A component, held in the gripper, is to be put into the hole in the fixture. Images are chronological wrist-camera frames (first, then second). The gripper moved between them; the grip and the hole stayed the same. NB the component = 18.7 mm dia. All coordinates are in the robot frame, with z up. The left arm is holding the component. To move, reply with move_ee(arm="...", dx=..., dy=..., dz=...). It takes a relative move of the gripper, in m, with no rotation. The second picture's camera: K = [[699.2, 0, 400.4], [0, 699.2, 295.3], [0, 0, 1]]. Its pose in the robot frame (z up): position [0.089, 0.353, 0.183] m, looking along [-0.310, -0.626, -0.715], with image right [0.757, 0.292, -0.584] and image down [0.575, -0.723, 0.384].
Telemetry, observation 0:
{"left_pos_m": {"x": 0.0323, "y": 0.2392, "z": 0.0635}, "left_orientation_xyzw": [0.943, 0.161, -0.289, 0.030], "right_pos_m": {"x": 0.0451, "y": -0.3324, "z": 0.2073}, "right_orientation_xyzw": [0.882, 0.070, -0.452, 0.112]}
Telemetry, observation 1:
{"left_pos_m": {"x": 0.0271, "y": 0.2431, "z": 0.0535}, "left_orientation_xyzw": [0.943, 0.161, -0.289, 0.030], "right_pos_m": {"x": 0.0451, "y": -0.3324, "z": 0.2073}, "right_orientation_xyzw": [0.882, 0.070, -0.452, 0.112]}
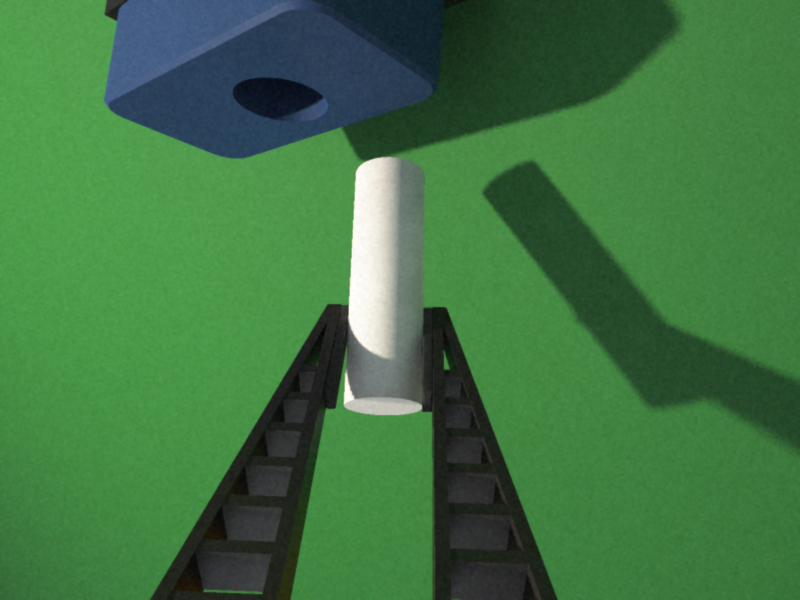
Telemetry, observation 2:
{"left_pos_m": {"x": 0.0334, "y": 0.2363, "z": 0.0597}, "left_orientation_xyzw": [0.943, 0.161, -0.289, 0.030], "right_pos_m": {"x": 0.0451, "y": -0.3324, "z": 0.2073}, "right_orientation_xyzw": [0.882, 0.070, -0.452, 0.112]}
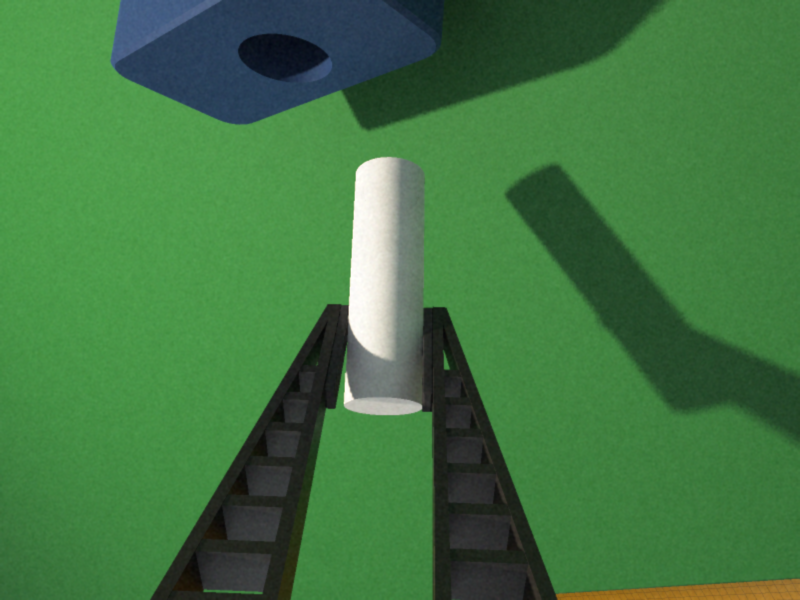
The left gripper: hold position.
move_ee(arm="left", dx=0.0000, dy=0.0000, dz=0.0000)
